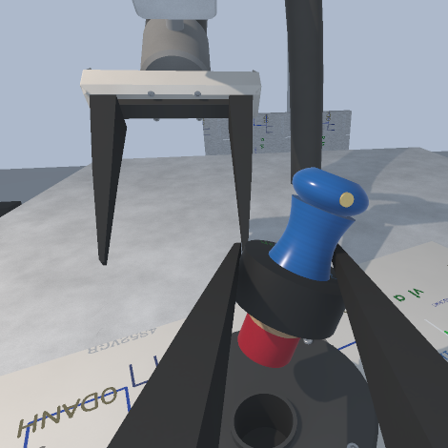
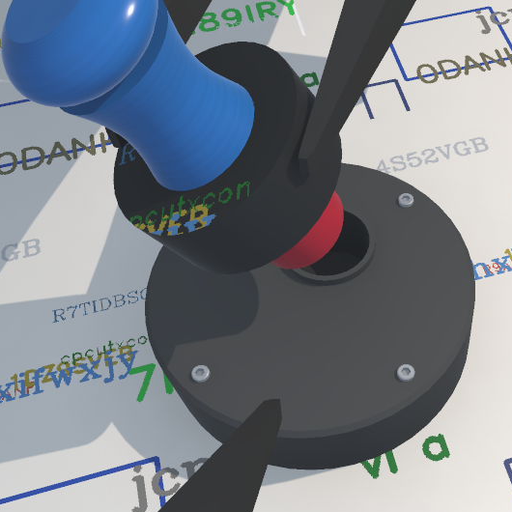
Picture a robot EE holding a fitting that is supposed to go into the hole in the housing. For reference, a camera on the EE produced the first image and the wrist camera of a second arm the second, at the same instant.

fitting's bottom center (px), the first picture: (263, 348)
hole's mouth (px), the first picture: (263, 419)
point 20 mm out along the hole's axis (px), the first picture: (262, 387)
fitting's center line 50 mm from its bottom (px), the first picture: (304, 252)
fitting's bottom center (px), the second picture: (303, 227)
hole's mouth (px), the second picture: (327, 241)
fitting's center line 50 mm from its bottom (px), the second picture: (183, 119)
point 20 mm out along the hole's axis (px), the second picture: (320, 199)
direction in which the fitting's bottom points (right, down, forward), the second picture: [0.40, 0.34, 0.85]
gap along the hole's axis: 26 mm
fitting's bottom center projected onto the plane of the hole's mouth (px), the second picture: (314, 280)
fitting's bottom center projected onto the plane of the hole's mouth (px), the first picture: (264, 389)

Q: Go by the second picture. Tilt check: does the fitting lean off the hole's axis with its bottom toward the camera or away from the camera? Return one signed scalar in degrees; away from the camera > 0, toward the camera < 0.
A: 2

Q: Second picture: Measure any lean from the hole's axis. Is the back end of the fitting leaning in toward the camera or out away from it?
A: toward

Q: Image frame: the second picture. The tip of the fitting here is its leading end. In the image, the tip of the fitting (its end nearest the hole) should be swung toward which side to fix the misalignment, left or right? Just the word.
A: left

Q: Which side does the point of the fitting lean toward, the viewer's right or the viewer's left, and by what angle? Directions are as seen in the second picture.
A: The viewer's right, 25°

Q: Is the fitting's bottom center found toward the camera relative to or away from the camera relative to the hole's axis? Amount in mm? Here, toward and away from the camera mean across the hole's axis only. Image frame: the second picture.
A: toward, 14 mm

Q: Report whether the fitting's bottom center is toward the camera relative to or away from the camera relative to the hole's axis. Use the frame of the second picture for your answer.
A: toward
